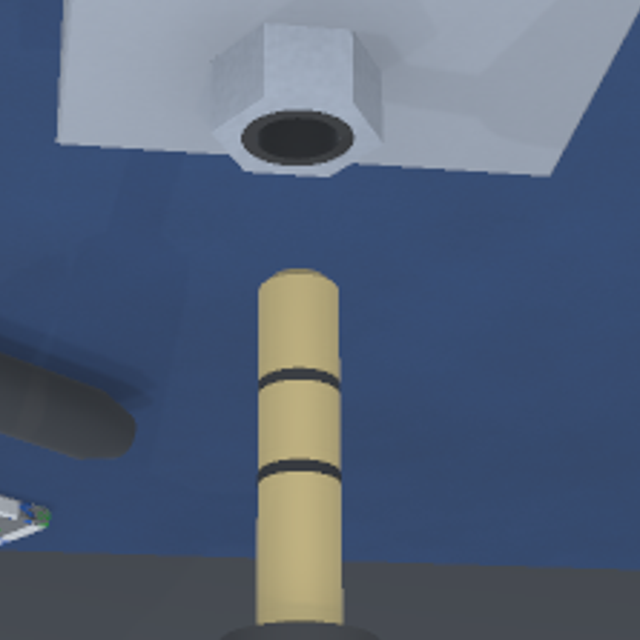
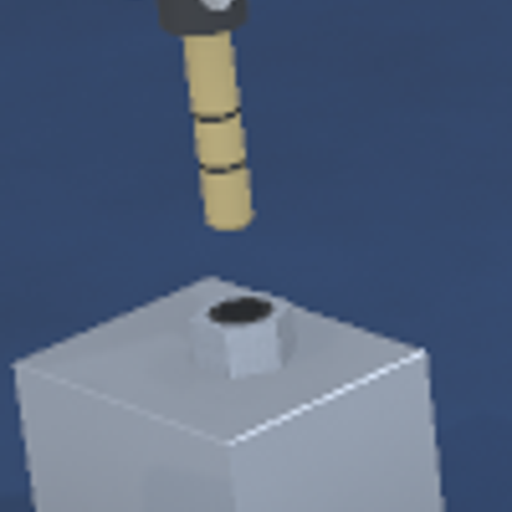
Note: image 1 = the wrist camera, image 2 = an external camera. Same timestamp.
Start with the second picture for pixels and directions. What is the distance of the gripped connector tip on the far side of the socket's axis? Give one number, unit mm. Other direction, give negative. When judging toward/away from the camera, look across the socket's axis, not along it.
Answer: 0.0
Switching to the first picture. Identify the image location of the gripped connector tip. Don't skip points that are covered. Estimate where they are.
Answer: (298, 280)
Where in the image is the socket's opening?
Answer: (297, 138)
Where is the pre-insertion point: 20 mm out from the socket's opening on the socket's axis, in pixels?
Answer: (299, 359)
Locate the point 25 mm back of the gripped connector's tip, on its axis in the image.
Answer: (299, 579)
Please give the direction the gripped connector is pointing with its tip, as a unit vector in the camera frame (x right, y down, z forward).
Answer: [0.00, -0.91, 0.42]
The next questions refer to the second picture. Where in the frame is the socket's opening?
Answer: (241, 311)
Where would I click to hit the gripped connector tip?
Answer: (230, 224)
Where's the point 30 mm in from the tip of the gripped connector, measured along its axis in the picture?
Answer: (204, 20)
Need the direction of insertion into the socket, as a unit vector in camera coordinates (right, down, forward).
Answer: [0.05, 0.88, 0.46]
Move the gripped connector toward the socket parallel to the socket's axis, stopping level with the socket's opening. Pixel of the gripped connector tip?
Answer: (241, 311)
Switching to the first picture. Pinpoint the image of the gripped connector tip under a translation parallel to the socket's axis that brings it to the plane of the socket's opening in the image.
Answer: (297, 138)
